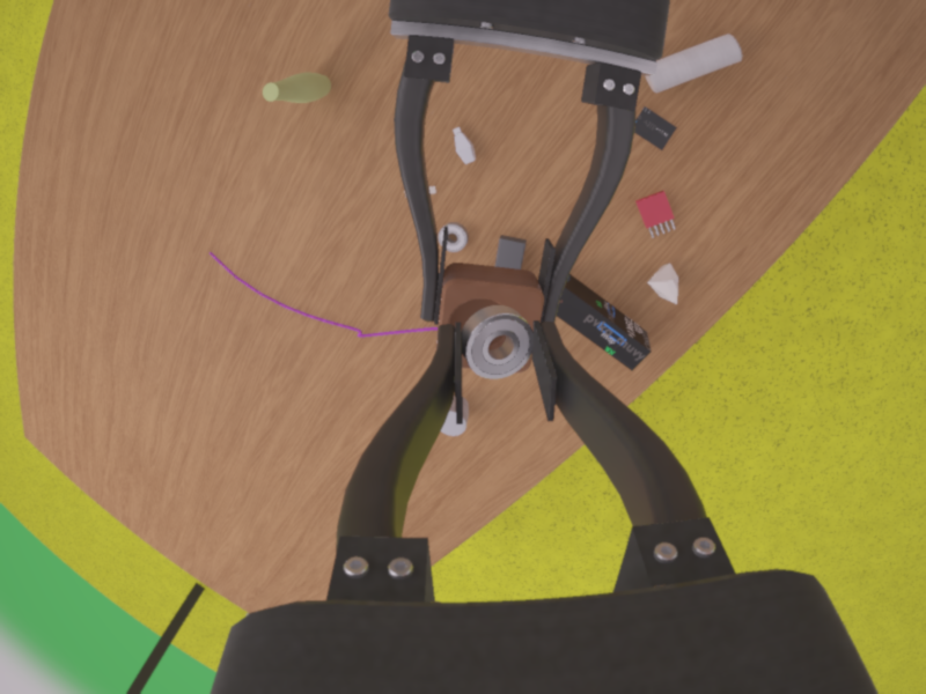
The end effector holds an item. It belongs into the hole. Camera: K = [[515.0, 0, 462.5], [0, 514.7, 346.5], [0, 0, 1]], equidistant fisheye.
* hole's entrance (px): (480, 328)
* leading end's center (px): (493, 338)
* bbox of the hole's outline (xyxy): [449, 299, 511, 355]
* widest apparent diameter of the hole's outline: 63 px
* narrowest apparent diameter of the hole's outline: 56 px
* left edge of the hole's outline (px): (449, 331)
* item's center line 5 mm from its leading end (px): (498, 343)
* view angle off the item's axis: 33°
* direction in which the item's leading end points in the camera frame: [-0.28, -0.44, 0.85]
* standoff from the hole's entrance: 27.0 mm
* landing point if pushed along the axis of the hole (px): (489, 308)
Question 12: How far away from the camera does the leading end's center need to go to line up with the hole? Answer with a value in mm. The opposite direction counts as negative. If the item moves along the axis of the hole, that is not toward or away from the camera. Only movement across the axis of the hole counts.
9.1
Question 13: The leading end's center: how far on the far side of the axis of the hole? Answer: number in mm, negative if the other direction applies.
-9.1
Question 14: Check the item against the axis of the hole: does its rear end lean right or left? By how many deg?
16° right
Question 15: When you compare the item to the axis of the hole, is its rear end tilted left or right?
right
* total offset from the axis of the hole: 10.2 mm
